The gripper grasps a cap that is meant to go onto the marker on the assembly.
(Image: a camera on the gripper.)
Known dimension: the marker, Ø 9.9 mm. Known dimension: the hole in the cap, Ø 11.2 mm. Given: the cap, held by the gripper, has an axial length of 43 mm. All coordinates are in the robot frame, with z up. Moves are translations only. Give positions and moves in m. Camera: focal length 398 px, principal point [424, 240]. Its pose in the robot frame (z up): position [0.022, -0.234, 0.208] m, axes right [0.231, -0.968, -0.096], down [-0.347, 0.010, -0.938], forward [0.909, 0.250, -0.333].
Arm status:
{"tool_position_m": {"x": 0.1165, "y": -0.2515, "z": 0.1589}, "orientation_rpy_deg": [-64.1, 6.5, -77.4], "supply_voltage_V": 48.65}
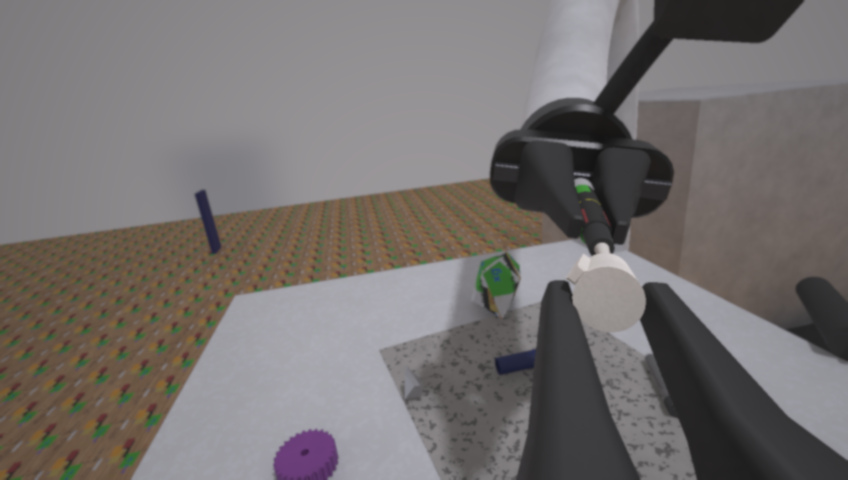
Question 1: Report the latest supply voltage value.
48.65 V

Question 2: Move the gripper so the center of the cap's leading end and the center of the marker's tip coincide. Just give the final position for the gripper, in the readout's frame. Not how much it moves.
{"x": 0.1328, "y": -0.2545, "z": 0.1571}
